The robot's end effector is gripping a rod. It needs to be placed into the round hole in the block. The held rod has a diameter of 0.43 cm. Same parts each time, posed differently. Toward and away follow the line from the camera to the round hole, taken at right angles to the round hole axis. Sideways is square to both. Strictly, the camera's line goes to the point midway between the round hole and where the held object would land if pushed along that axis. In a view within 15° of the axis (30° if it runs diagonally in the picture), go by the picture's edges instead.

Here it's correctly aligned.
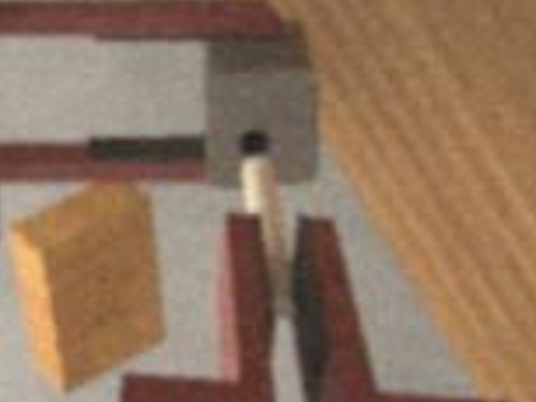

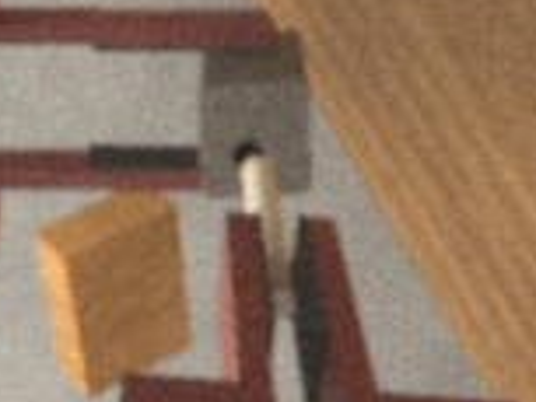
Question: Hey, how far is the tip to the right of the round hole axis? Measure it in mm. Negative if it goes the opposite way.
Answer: 1.5
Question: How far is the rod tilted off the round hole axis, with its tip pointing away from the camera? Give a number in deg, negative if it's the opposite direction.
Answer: 0
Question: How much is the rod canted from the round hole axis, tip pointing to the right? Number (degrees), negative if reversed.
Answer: -2

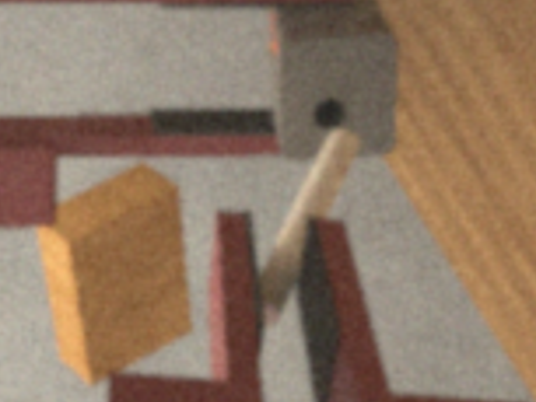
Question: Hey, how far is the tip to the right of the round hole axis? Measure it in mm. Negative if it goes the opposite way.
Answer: 0.7
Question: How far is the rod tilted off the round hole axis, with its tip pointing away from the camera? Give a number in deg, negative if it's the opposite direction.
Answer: -3
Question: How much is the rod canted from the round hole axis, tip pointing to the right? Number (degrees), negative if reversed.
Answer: 20

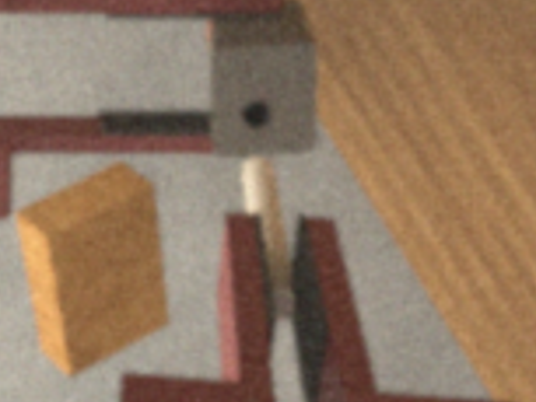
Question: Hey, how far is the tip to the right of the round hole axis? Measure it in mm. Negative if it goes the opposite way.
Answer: -1.0
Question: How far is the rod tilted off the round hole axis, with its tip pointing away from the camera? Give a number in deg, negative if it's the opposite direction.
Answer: 0
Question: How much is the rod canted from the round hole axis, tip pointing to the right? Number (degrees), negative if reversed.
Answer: 0

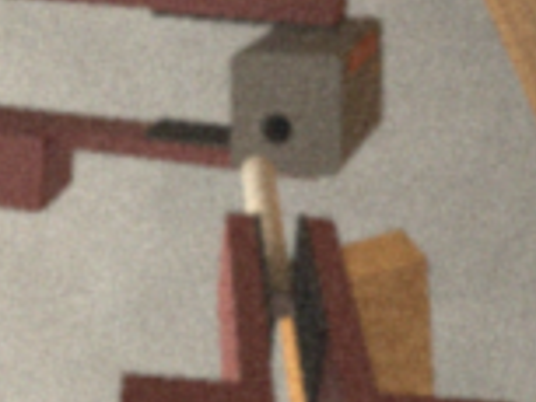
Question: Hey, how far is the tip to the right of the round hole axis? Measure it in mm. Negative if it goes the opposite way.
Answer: -0.3
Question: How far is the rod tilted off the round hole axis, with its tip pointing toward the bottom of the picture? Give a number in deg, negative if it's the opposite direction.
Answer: -3
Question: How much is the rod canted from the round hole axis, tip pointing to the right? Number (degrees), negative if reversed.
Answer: -20

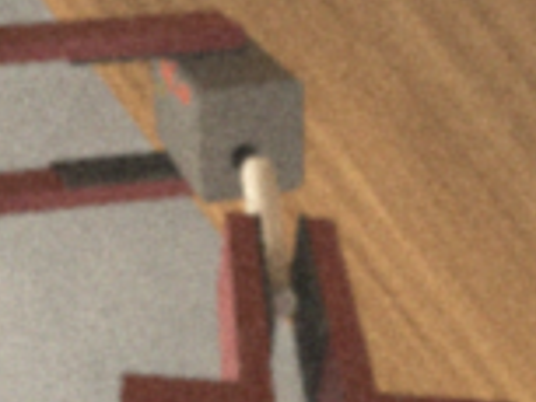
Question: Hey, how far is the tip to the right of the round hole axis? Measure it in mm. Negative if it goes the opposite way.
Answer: -1.6
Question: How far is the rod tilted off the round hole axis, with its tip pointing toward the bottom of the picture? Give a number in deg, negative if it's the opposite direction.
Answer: 0
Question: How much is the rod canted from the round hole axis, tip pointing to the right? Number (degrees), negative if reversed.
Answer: 15

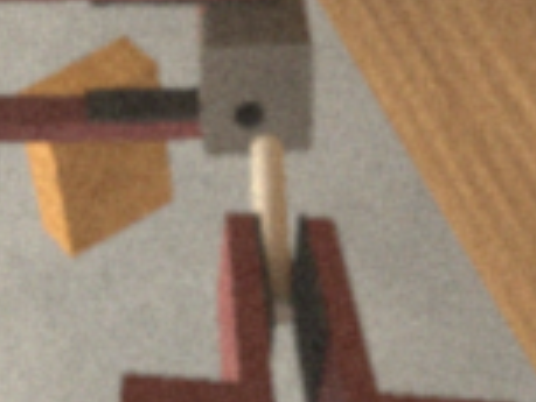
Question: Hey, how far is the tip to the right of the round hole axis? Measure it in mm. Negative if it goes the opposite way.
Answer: 2.2
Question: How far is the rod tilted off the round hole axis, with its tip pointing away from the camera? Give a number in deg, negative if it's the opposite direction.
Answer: 3
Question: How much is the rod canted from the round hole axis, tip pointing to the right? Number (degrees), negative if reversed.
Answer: 1

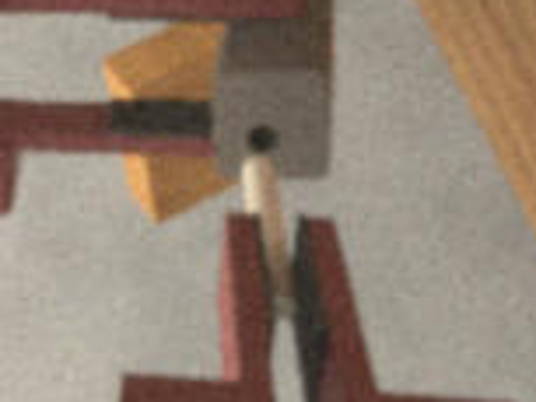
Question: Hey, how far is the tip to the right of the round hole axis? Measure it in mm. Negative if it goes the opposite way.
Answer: -0.1
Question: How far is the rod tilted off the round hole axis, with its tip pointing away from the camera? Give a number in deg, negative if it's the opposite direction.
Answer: 12
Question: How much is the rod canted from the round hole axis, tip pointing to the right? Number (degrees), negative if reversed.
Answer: -6
